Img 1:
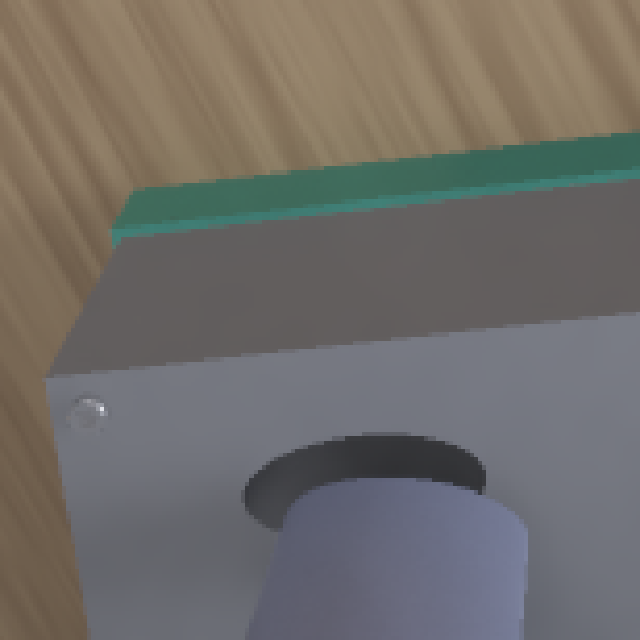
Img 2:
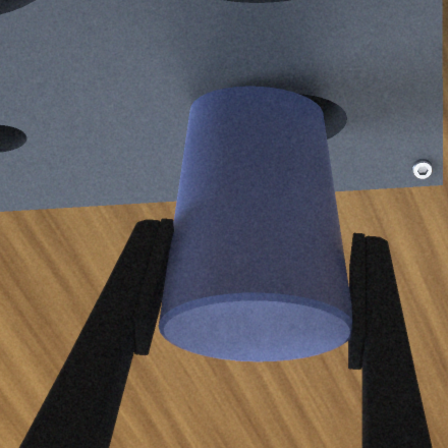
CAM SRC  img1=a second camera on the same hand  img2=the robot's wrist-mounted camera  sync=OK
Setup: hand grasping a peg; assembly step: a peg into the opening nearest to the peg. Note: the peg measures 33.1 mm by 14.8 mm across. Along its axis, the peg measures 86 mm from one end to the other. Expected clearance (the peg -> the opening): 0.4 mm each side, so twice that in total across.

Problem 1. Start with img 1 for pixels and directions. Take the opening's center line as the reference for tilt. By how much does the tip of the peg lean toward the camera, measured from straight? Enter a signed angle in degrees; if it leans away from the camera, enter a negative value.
-2°
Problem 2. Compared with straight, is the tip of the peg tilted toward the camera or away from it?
The tip is tilted 2° away from the camera.
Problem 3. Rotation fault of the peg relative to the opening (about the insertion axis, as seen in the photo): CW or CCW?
CW
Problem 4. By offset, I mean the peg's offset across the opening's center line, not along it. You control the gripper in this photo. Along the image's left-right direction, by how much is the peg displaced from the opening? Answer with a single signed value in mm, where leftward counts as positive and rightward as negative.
-6 mm
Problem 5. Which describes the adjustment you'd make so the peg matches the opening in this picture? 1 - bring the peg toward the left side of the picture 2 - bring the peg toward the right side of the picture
1
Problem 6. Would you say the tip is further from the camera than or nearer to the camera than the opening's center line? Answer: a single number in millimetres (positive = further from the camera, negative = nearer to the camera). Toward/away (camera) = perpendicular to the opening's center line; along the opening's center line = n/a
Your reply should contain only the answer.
+3
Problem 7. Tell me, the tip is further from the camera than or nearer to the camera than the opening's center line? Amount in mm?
3 mm further
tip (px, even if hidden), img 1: (406, 525)
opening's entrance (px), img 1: (364, 488)
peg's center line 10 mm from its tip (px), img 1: (395, 582)
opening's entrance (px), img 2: (281, 121)
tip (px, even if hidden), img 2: (257, 112)
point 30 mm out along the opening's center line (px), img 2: (276, 174)
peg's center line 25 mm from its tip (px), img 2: (257, 159)
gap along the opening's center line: 2 mm
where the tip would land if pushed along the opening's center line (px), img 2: (258, 108)
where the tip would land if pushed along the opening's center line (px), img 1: (408, 511)
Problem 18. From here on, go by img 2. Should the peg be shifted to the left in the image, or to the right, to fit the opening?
It should be shifted to the right.
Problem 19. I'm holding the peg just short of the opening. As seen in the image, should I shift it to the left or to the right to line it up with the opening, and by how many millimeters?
To the right, 6 mm
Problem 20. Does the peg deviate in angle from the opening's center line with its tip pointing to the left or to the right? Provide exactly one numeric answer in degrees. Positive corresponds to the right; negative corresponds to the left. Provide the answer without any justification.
-4
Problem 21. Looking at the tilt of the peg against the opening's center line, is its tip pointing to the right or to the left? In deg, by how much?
4 deg left
